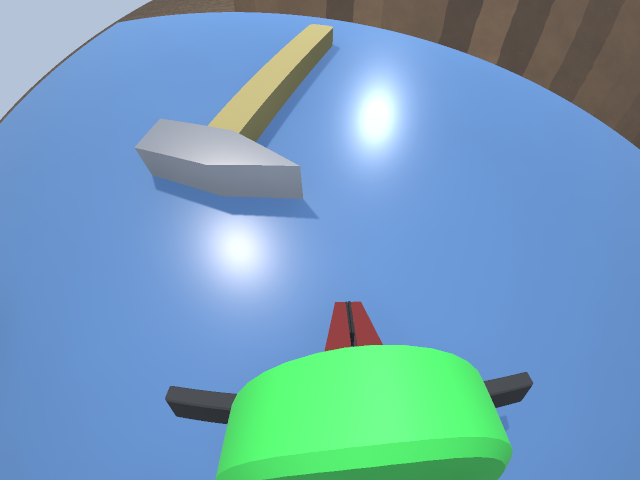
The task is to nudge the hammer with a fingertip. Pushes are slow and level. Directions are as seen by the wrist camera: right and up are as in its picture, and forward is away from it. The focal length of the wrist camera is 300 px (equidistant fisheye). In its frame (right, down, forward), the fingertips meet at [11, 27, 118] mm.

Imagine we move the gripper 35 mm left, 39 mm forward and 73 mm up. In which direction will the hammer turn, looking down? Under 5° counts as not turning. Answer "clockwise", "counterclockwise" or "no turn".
counterclockwise

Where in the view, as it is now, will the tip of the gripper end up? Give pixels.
[276, 156]

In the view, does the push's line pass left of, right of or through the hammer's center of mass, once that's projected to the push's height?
Right of it
